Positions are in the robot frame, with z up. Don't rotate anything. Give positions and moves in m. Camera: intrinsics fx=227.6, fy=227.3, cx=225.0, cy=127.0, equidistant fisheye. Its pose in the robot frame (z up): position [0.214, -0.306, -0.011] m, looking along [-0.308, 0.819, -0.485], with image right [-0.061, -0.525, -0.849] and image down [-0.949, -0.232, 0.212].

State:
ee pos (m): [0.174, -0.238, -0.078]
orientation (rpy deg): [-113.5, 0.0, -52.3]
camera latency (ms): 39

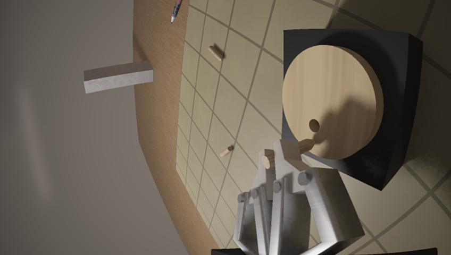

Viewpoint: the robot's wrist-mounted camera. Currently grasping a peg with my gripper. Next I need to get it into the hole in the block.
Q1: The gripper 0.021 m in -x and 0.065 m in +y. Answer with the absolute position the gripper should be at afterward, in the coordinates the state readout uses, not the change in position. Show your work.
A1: Now at [0.174, -0.238, -0.078]
Move by [-0.021, 0.065, 0.000]
x: 0.174 - 0.021 = 0.153
y: -0.238 + 0.065 = -0.173
z: -0.078 + 0.000 = -0.078
Answer: [0.153, -0.173, -0.078]
